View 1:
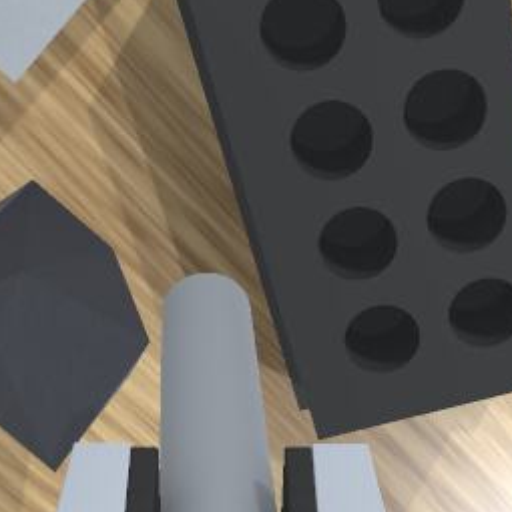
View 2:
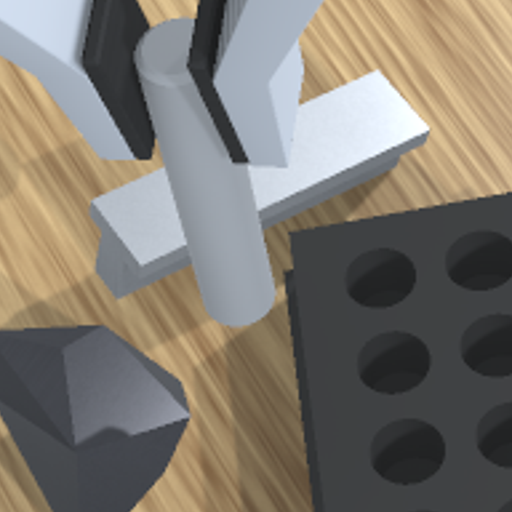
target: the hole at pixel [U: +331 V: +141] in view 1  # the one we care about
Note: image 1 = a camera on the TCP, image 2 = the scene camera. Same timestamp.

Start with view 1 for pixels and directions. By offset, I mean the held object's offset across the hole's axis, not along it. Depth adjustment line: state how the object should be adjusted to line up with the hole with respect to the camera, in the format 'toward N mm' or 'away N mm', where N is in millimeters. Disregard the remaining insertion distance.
toward 9 mm
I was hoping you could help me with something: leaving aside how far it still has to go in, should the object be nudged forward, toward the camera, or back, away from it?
forward
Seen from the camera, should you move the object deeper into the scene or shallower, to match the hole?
Shallower
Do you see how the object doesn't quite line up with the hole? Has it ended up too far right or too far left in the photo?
It's ended up too far left.
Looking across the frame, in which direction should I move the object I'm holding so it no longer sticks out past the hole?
To the right.
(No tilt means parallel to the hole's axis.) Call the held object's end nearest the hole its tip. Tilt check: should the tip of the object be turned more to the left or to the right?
right
